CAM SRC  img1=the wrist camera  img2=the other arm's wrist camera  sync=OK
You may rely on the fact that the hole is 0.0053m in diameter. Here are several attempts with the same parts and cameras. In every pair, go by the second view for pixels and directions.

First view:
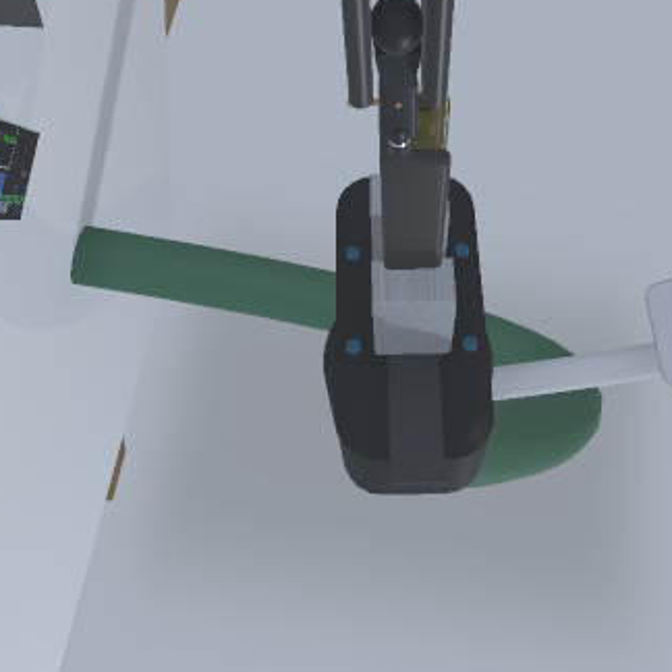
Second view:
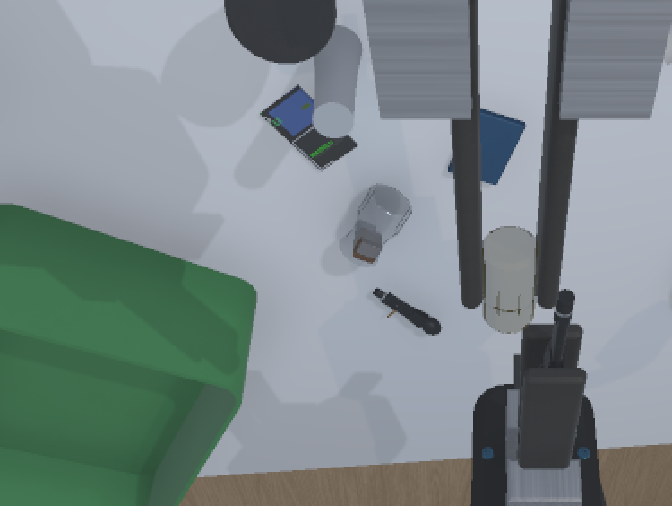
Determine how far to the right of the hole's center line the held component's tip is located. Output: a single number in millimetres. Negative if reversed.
14.0

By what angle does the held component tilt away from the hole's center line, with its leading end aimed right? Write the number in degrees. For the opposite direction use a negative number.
2

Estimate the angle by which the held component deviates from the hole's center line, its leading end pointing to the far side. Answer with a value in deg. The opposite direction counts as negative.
0

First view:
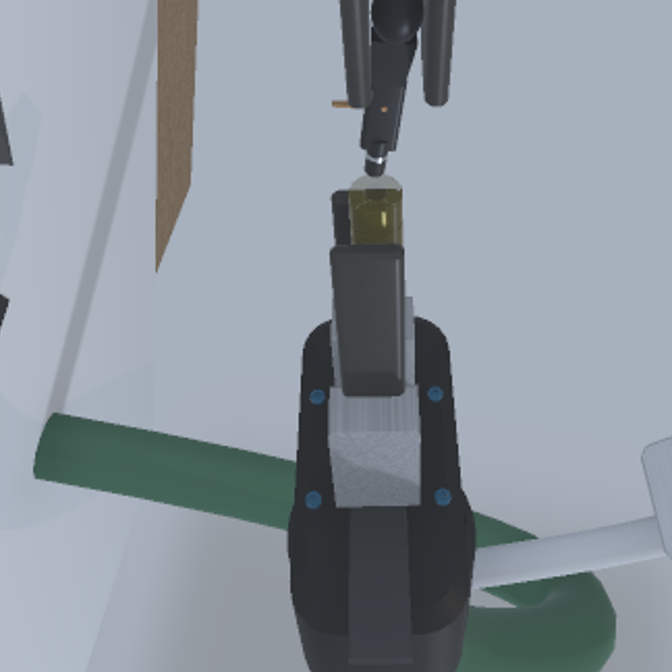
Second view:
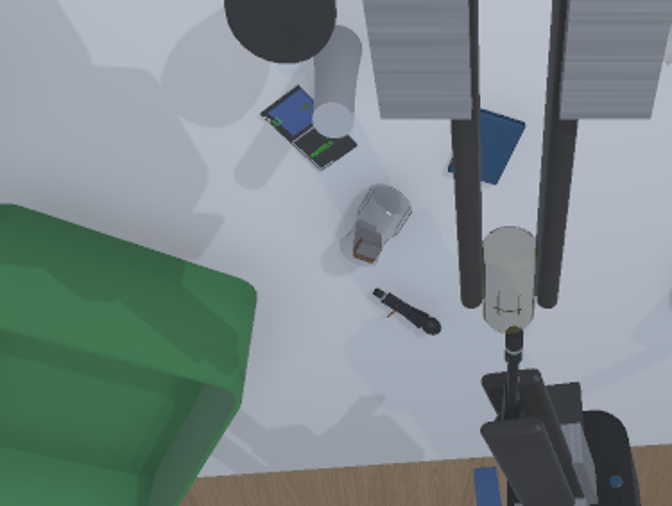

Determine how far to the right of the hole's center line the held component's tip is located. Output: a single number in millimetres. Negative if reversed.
1.7

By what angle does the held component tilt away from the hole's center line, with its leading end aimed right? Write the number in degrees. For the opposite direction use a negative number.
0

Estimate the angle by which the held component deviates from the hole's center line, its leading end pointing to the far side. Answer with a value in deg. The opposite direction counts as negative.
7

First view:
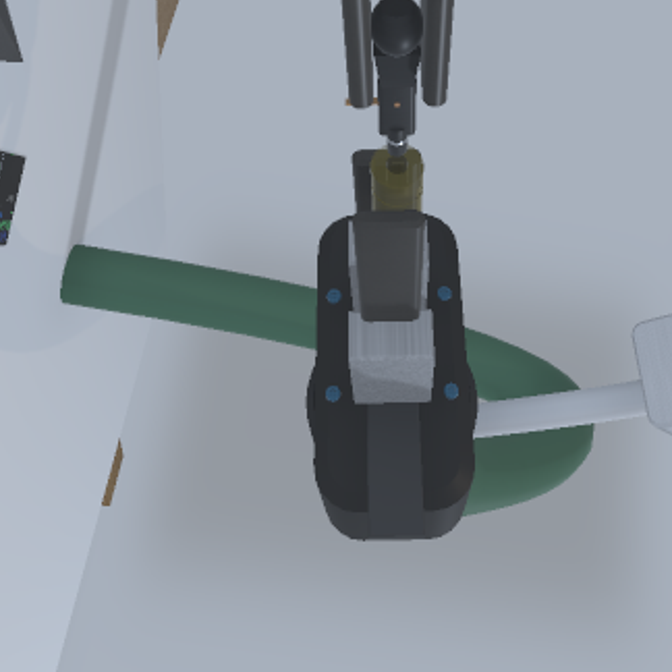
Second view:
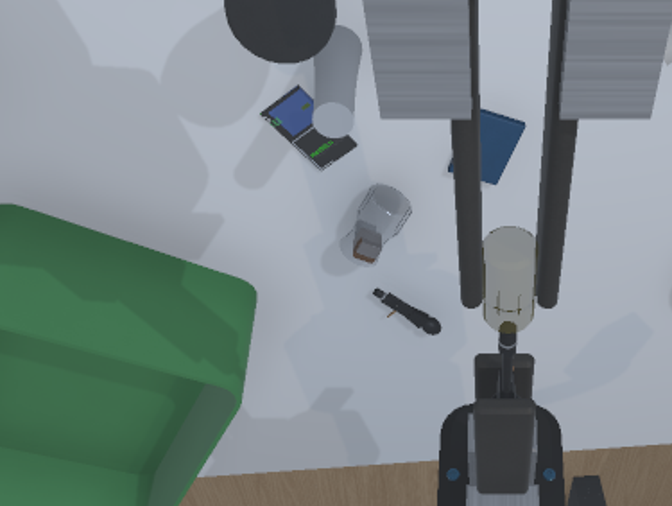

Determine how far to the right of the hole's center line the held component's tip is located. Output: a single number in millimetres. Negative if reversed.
0.0

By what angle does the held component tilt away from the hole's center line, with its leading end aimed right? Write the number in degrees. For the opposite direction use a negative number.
0

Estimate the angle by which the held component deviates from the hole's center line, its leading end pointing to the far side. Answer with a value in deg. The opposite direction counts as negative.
0
